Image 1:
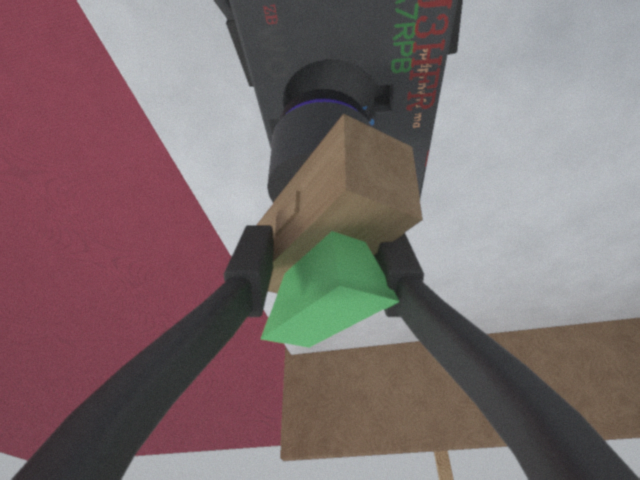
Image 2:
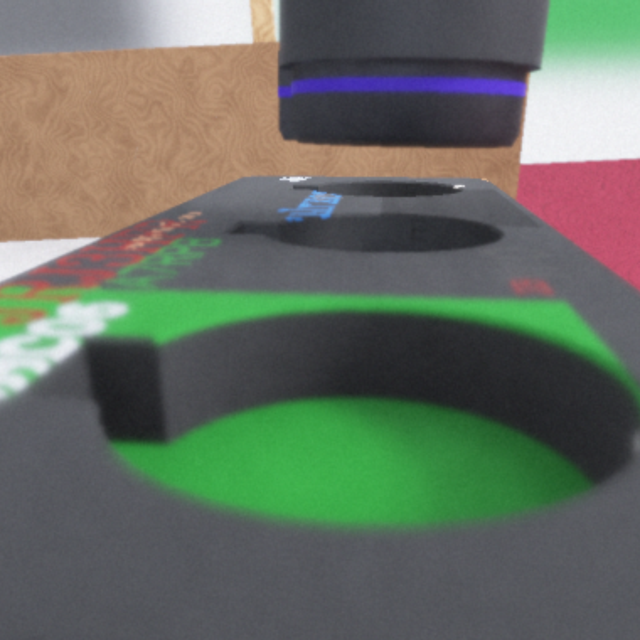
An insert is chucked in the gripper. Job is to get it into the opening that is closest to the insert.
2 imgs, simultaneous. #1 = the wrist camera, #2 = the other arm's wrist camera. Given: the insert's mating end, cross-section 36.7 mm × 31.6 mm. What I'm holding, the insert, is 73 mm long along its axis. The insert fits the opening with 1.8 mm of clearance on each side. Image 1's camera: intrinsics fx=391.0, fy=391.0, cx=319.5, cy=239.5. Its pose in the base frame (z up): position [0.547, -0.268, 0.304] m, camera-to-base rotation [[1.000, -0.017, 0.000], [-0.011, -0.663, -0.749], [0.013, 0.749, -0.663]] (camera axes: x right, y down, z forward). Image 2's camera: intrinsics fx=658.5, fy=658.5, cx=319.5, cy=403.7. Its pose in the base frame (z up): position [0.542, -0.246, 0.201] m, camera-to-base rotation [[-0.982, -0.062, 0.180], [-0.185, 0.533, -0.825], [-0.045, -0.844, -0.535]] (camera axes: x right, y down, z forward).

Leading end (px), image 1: (323, 124)
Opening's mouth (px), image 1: (331, 103)
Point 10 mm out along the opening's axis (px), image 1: (331, 121)
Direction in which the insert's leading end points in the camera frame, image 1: [0.01, -0.85, 0.53]
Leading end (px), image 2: (403, 144)
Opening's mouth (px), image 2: (381, 229)
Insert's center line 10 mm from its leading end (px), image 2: (408, 65)
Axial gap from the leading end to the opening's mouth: 12.1 mm
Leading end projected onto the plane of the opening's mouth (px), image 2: (399, 230)
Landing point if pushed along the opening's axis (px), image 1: (323, 102)
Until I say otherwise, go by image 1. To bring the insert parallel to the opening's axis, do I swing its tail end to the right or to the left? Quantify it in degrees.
1 degree right
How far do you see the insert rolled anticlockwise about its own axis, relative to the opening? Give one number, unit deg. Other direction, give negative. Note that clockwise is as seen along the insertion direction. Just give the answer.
-36
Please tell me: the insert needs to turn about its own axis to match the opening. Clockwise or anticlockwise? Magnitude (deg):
36 degrees anticlockwise
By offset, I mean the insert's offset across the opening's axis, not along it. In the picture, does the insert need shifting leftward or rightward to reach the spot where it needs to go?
It needs shifting rightward.
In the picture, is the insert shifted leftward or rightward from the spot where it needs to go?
It's shifted leftward.
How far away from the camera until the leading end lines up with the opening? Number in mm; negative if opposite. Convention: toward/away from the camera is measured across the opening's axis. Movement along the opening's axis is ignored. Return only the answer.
+0.4
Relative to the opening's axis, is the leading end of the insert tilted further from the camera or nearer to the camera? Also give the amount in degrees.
1 degree nearer
